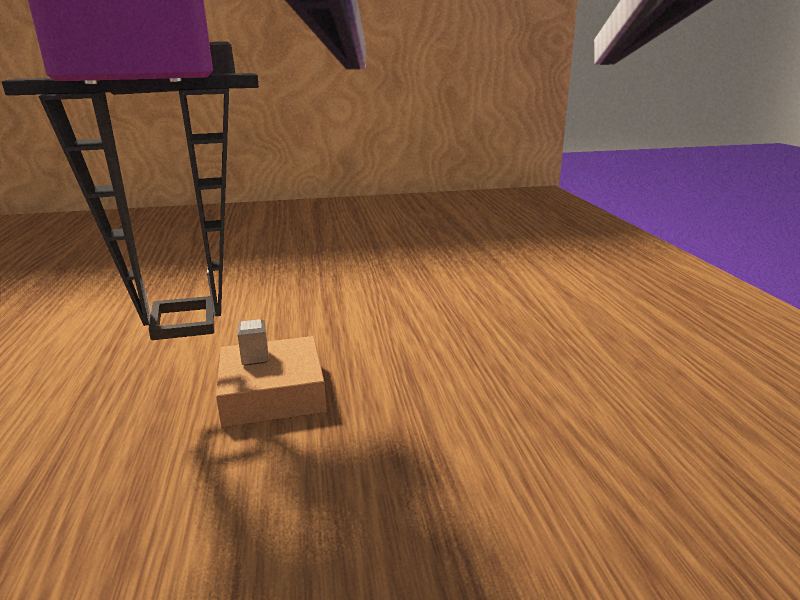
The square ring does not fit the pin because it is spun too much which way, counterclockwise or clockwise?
counterclockwise

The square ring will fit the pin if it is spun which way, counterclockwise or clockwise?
clockwise

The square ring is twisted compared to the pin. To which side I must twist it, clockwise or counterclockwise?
Clockwise

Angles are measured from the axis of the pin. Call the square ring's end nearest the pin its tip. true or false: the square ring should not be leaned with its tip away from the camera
true

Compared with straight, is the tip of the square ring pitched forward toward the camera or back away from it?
The tip is pitched back away from the camera.

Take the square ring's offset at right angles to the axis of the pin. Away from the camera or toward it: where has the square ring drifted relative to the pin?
Toward it

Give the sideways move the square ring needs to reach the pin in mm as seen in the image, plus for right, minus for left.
+36.1 mm
